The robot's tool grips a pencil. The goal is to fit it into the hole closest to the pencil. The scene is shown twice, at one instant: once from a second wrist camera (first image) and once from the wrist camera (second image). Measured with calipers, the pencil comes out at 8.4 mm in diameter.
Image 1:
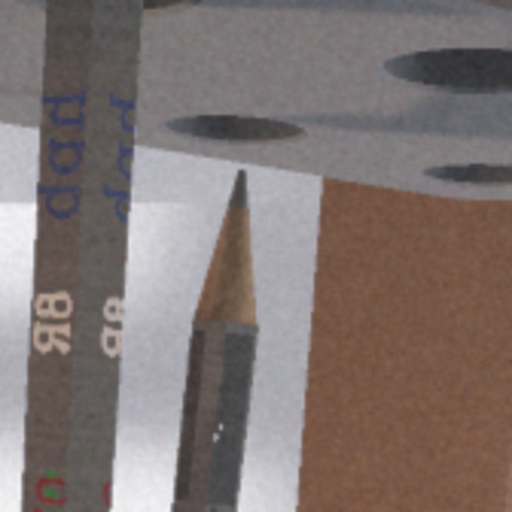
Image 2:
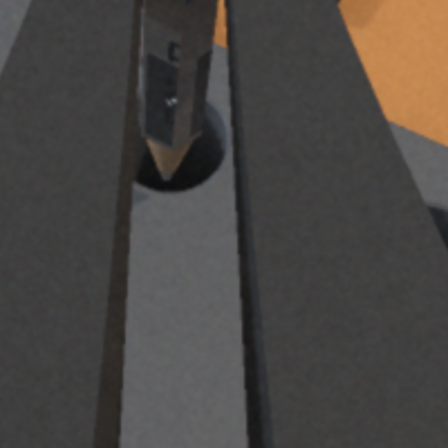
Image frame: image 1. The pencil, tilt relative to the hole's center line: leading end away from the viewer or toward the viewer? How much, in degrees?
1° away
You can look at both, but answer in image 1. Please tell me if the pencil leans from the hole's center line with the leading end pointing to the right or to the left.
right
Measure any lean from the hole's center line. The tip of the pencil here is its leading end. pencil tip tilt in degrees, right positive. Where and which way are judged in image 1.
2
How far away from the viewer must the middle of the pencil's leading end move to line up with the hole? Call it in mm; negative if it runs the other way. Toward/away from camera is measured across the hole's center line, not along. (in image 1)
8.7
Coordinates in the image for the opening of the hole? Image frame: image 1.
[233, 131]
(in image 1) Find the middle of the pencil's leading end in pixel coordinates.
[242, 170]
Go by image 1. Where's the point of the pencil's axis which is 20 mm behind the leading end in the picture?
[221, 352]
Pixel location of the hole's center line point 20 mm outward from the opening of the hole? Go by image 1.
[221, 305]
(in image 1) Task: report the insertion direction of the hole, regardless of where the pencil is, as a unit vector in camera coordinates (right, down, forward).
[0.06, -0.99, -0.13]
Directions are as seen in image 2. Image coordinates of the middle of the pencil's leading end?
[166, 177]
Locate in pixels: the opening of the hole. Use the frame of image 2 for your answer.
[170, 137]
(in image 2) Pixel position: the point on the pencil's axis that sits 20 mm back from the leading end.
[171, 107]
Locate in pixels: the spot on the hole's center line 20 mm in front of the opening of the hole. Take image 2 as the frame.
[169, 65]
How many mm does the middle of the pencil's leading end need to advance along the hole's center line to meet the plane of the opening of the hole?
5.8 mm
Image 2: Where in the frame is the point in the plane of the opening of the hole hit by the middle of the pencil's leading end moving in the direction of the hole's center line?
[166, 195]
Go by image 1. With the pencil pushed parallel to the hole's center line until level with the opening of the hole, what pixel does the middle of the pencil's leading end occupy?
[246, 116]
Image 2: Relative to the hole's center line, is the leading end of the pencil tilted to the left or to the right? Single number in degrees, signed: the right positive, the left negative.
-2
